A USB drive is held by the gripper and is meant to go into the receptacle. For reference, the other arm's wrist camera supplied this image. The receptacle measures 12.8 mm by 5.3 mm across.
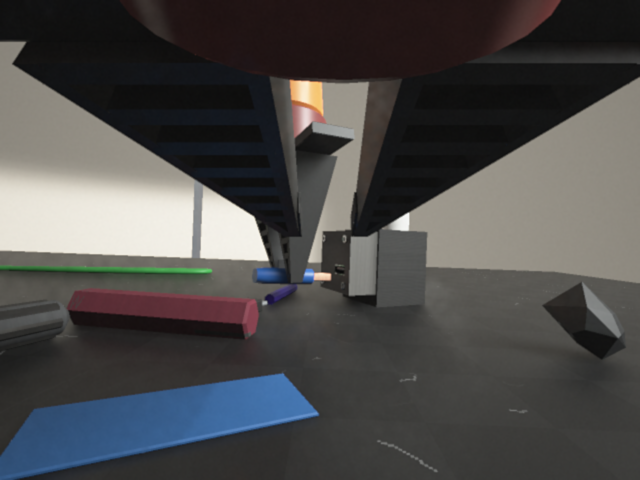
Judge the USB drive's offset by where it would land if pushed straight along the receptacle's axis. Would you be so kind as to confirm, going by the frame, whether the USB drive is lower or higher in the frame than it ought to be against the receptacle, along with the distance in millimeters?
Lower, 4.8 mm
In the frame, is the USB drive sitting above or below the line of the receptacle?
Below
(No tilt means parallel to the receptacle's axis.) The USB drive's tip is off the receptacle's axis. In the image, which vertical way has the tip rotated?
Down
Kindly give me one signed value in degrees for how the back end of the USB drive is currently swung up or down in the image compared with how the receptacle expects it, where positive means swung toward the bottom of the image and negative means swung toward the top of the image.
-2.1°
